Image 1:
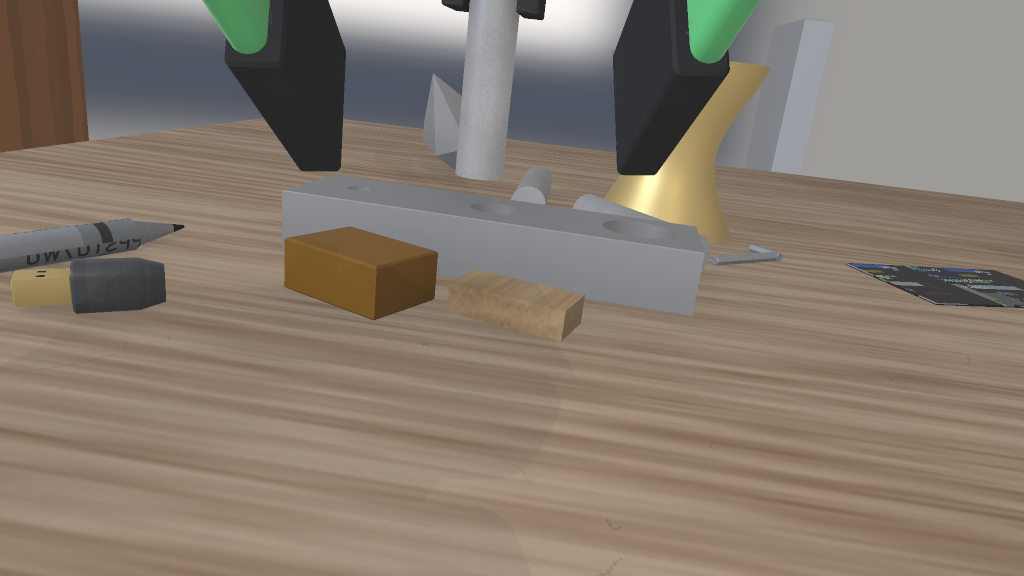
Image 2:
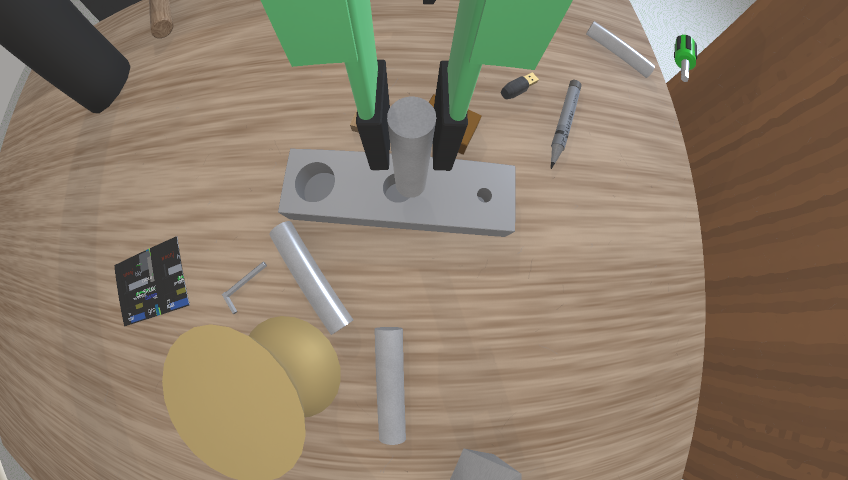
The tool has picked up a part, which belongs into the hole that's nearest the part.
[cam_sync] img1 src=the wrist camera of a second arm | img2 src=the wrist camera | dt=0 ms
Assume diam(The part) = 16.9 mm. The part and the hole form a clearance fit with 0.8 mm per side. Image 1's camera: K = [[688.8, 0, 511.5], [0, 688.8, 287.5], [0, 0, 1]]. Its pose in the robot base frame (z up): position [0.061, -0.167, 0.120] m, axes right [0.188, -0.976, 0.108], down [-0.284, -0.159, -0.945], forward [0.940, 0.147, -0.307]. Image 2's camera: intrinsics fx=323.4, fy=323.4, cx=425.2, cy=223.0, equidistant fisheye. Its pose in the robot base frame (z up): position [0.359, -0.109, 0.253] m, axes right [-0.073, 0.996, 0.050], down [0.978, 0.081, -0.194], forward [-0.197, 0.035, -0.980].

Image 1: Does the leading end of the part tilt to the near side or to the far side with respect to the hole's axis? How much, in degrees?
0°

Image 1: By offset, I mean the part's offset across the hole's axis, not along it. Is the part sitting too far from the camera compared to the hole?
Yes

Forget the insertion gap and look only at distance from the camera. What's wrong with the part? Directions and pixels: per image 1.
Too far from the camera.

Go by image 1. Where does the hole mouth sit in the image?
(495, 208)

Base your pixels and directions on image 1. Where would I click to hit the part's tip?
(478, 175)

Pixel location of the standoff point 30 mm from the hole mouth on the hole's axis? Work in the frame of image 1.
(504, 123)

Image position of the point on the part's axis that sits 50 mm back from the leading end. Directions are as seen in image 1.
(492, 28)

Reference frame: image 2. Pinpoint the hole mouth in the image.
(398, 187)

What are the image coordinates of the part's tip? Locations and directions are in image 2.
(410, 183)

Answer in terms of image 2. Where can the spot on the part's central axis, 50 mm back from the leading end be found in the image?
(411, 145)

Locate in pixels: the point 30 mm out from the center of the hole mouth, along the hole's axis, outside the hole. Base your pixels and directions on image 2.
(396, 169)

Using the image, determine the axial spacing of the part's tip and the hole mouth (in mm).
10.8 mm

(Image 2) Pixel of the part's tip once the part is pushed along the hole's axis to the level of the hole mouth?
(410, 188)

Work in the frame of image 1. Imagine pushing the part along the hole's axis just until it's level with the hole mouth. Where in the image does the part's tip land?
(476, 205)

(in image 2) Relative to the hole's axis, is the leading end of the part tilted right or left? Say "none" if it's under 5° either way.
none

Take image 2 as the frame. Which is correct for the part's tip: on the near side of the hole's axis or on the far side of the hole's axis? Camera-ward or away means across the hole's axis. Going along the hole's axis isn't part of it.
near side

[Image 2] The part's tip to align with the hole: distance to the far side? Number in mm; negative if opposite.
+1.2
